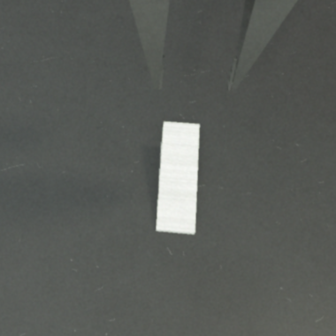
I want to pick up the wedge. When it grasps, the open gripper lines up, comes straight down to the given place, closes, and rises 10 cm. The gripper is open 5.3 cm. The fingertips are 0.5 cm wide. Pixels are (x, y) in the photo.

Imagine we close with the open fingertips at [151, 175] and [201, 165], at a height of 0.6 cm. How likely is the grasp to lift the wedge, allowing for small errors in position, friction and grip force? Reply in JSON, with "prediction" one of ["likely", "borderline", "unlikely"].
{"prediction": "likely"}
